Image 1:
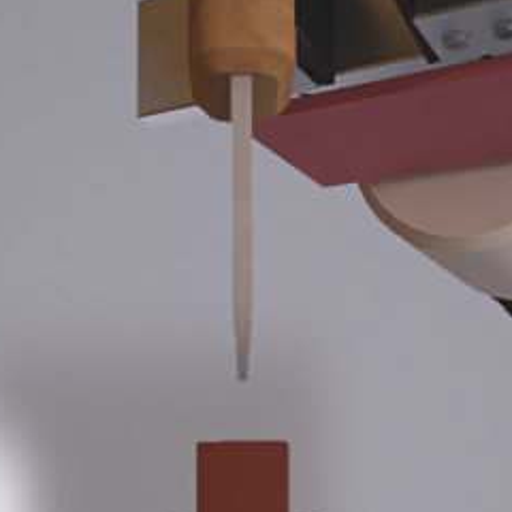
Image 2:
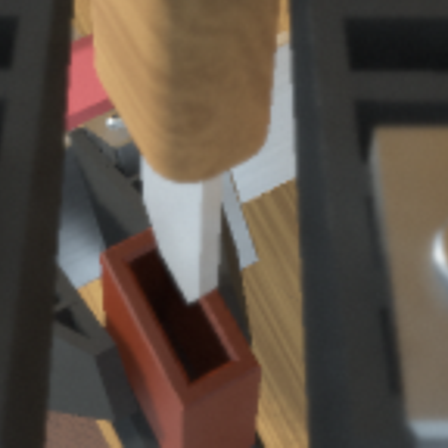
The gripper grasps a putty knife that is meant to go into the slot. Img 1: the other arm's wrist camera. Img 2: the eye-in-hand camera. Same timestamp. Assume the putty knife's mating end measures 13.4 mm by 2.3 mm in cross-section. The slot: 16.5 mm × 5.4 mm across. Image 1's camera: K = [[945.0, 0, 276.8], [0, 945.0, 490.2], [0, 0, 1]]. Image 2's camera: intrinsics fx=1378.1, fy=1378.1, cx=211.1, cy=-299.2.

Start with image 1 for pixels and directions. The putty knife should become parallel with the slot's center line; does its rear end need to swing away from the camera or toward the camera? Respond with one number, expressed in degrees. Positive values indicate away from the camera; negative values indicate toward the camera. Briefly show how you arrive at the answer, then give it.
Tip at [242, 377]
30 mm back along its center line: [241, 138]
If it were straight, that would be at [242, 137]
The difference has a component of 0.1 px away from the camera
At about 2.96 px/mm, that's 0.1 / 2.96 = 0.0 mm
Its rear end leans asin(0.0 / 30) = 0° that way
Final answer: 0
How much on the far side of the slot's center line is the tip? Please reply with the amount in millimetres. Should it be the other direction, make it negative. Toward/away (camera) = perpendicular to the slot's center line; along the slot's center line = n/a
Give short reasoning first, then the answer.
Image 1: tip at [242, 377], slot at [242, 445]
Image 2: tip at [178, 274], slot at [178, 307]
Let g be the gap along the axis, d the offset away from image 1's camera, and s the offset to the right in image 1
s ≈ 0.1 mm
In image 1 it looks 8.4 mm out along the axis: 1.0 g - 0.05 d = 8.4
In image 2 it looks 3.5 mm out along the axis: 0.43 g - 0.79 d - 0.43 s = 3.5
Solving: g = 8.4 mm, d = 0.1 mm
Final answer: 0.1
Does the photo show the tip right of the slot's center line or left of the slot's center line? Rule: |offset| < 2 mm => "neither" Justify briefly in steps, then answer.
Tip at [242, 377], slot at [242, 445]
Gap along the axis ≈ 8.5 mm
Pushed straight in, it lands at [243, 445]
Its miss has a component of 0.6 px right
Scale that way ≈ 7.99 px/mm
Offset = 0.6 / 7.99 = 0.1 mm
Final answer: neither
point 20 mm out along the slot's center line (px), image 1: [241, 285]
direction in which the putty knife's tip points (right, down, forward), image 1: [0.00, 1.00, 0.00]
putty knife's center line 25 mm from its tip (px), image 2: [179, 157]
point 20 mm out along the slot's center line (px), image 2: [179, 222]
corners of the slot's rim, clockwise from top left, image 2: [127, 260], [166, 240], [232, 358], [191, 380]
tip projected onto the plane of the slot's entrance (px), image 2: [178, 309]
